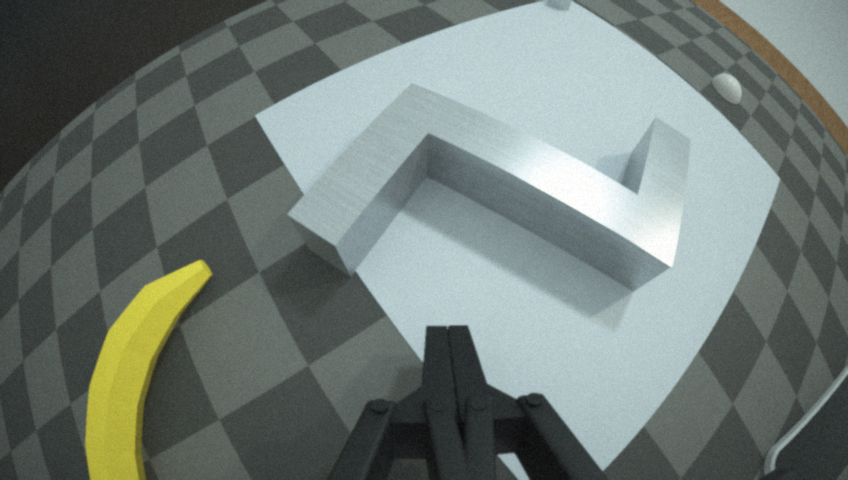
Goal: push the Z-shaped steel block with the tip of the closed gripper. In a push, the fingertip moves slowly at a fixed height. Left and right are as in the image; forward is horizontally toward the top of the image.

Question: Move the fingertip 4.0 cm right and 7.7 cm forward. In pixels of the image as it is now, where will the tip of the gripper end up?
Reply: (527, 173)

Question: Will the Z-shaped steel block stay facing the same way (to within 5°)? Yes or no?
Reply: Yes

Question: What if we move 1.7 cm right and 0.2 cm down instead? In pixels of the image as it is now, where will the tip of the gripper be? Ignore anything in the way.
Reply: (492, 344)

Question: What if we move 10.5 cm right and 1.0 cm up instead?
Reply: (693, 321)

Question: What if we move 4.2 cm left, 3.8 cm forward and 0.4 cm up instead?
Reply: (339, 245)

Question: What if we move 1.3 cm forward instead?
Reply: (445, 309)
